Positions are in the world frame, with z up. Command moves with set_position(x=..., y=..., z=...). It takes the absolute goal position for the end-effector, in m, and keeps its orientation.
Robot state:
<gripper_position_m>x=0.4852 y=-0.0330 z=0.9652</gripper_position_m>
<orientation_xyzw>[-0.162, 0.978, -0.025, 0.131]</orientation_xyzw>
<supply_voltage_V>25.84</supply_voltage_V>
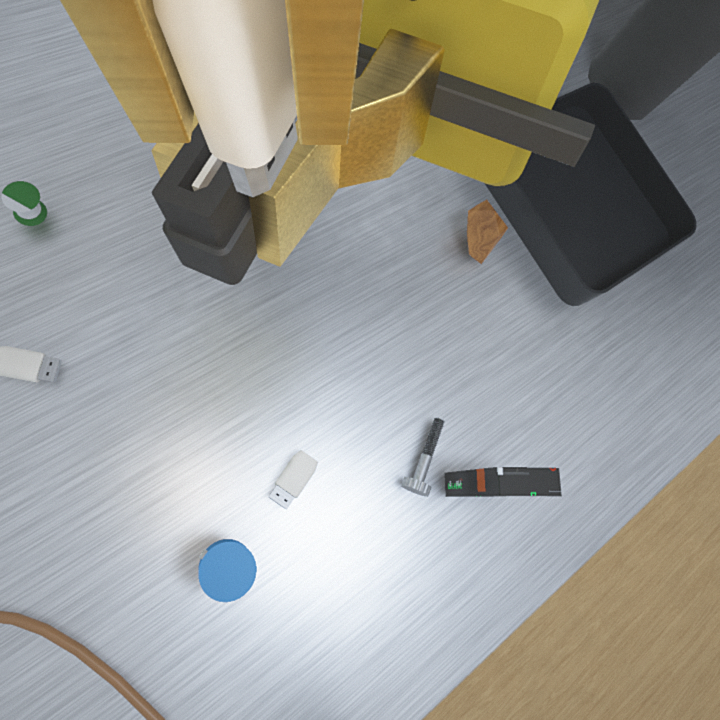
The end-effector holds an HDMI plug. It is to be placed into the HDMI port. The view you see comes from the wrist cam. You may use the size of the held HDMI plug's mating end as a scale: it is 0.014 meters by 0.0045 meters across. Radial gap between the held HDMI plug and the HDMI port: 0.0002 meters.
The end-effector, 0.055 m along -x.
set_position(x=0.4302, y=-0.0330, z=0.9652)
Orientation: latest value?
[-0.162, 0.978, -0.025, 0.131]
